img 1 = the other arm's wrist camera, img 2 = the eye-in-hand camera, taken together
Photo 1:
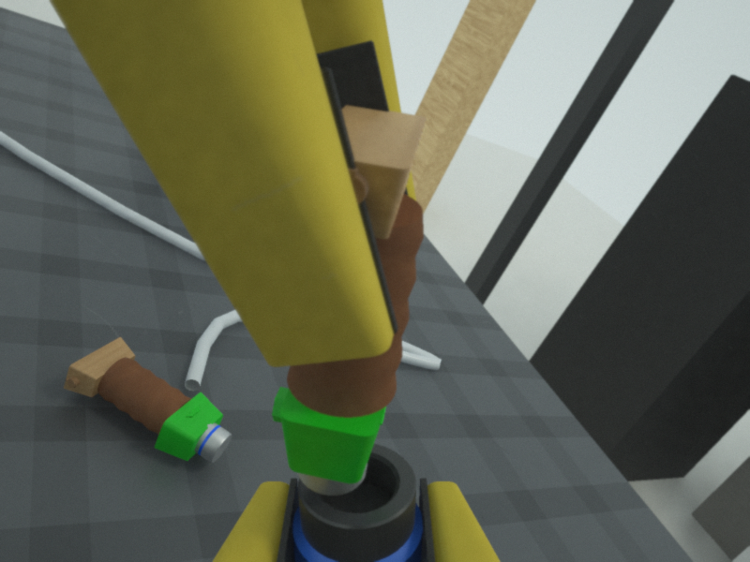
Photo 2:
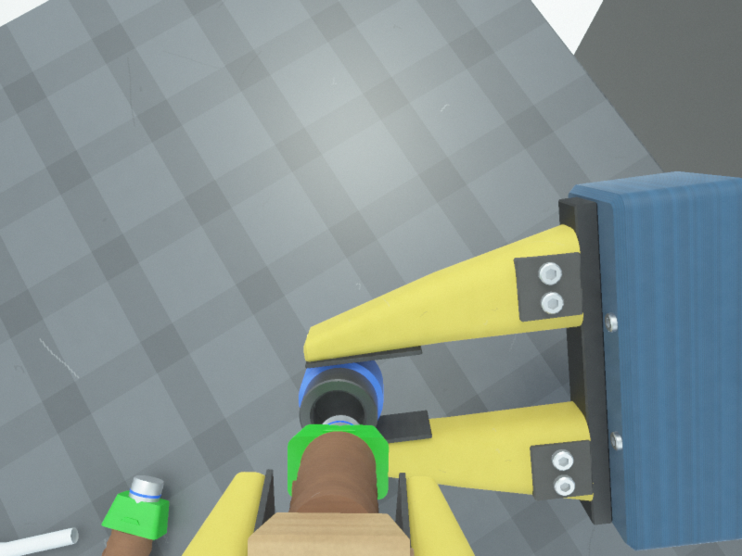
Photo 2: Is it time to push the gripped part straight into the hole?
Not yet. Tilt the gripped part's tail end 8° to the far side, pivoting on its leading end. Move the gripped part 2 mm left and 4 mm to the near side. Then push it straight in.
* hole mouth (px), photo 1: (357, 480)
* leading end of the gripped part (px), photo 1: (331, 469)
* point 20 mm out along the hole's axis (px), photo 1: (356, 388)
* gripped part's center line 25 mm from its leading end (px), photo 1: (345, 355)
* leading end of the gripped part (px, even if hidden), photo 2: (340, 437)
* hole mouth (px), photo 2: (338, 416)
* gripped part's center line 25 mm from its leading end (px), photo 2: (337, 477)
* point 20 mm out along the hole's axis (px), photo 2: (332, 454)
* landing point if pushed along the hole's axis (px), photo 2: (341, 432)
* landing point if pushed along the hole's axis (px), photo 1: (331, 481)
